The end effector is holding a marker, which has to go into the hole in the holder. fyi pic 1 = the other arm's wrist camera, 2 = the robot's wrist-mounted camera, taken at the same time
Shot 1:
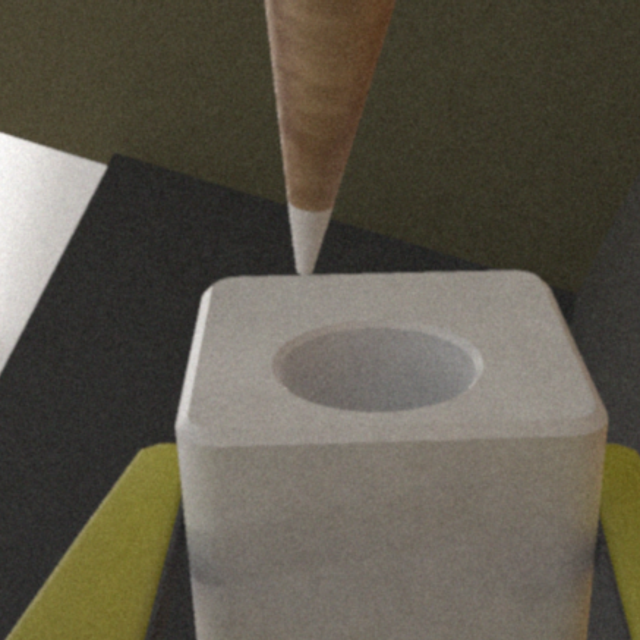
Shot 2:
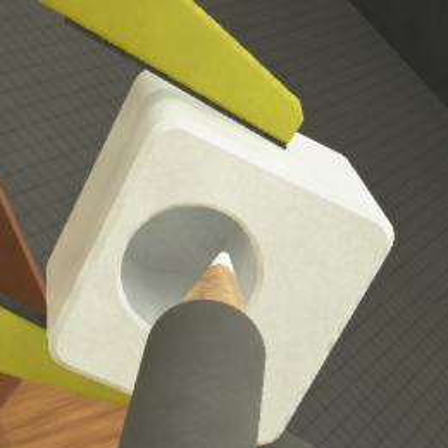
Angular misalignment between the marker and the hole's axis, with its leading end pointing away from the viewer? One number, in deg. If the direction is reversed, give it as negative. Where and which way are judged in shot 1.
+9
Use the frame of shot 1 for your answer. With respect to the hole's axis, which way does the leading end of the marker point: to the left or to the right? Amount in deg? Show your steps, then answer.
Leading end at (304, 271)
20 mm back along its center line: (321, 86)
If it were straight, that would be at (296, 75)
The difference has a component of 24.9 px to the right
At about 10.56 px/mm, that's 24.9 / 10.56 = 2.4 mm
Its tail end leans asin(2.4 / 20) = 7° that way, so its leading end points to the left
=> Left, 7°
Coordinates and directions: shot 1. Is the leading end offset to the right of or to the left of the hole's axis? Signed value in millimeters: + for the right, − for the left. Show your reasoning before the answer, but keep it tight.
Leading end at (304, 271), hole at (377, 362)
Gap along the axis ≈ 10.5 mm
Pushed straight in, it lands at (308, 362)
Its miss has a component of 69.6 px to the left
Scale that way ≈ 9.25 px/mm
Offset = 69.6 / 9.25 = 7.5 mm
=> -7.5
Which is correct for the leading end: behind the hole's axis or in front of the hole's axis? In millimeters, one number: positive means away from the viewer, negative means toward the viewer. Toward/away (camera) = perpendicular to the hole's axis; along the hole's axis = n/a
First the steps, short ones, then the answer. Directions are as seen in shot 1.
Shot 1: leading end at (304, 271), hole at (377, 362)
Shot 2: leading end at (223, 257), hole at (190, 274)
Let g be the gap along the axis, d the offset away from shot 1's camera, and s the offset to the right in shot 1
s ≈ -7.5 mm
In shot 1 it looks 9.5 mm out along the axis: 0.9 g + 0.44 d + 0.01 s = 9.5
In shot 2 it looks 5.3 mm across the axis (right is positive): 0.74 d - 0.67 s = 5.3
Solving: g = 10.5 mm, d = 0.4 mm
=> +0.4
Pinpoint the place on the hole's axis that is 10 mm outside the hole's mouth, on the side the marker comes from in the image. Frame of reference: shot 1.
(376, 275)
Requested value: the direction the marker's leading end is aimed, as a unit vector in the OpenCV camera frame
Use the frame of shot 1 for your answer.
[-0.12, 0.79, 0.60]
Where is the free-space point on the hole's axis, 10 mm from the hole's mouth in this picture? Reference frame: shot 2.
(196, 298)
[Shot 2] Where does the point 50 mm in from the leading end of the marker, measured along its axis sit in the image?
(192, 423)
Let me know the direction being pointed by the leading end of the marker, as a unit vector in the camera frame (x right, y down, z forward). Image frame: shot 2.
[0.09, -0.53, 0.85]
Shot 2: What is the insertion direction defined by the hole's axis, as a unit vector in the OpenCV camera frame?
[-0.10, -0.50, 0.86]
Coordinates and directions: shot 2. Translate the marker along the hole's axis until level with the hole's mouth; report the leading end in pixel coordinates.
(215, 233)
